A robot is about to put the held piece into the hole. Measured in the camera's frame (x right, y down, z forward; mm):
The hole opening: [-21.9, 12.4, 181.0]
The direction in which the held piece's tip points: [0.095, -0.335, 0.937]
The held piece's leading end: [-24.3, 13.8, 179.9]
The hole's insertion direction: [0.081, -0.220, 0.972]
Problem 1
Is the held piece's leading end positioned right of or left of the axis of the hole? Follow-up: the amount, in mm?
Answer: Left, 2 mm
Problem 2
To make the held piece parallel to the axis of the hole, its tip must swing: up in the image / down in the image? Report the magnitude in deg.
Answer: Down, 7°
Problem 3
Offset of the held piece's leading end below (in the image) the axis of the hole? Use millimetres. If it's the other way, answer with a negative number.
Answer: 1
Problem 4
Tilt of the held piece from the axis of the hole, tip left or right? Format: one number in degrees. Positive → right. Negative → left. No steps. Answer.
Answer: 1
